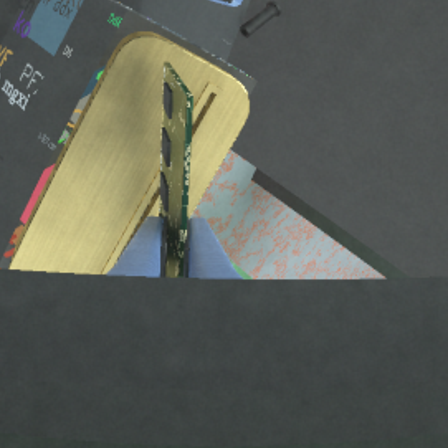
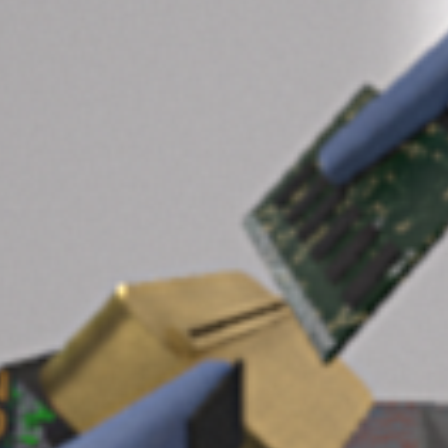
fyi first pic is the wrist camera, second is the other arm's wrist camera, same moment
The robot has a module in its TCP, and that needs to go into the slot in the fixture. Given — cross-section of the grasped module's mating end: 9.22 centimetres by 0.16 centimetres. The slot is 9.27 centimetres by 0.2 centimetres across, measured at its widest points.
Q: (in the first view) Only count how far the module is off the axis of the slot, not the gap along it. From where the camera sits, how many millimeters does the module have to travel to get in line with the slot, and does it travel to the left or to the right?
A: 4.5 mm, to the left
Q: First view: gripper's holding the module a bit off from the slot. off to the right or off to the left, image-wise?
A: to the right
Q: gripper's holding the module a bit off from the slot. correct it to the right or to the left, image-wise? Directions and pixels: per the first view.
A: to the left
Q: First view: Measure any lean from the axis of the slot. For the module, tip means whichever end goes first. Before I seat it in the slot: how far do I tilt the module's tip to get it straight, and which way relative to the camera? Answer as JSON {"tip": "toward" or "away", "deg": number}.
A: {"tip": "away", "deg": 3}
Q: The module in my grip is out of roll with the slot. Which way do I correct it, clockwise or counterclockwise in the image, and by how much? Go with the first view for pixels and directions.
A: Clockwise, by 27°.
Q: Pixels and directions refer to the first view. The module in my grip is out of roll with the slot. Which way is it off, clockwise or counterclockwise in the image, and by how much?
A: Counterclockwise, by 27°.
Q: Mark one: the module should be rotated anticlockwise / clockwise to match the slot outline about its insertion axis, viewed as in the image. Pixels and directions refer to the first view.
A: clockwise
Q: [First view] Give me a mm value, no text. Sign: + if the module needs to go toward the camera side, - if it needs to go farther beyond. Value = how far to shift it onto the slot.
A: -6.2
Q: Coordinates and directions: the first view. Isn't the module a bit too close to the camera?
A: Yes
